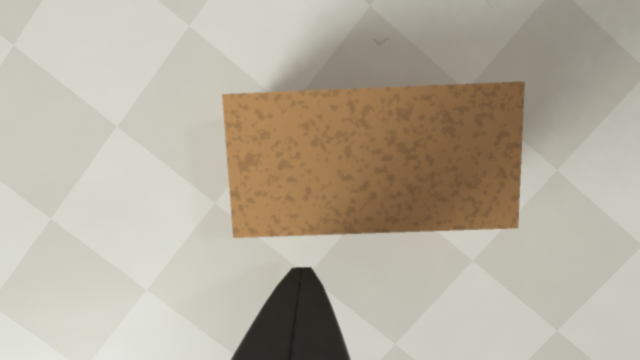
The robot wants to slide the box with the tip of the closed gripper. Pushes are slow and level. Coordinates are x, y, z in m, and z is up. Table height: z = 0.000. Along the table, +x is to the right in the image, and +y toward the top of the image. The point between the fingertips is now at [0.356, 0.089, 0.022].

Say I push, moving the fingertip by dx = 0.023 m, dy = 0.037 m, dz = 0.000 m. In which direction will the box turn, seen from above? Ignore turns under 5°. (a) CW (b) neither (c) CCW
b
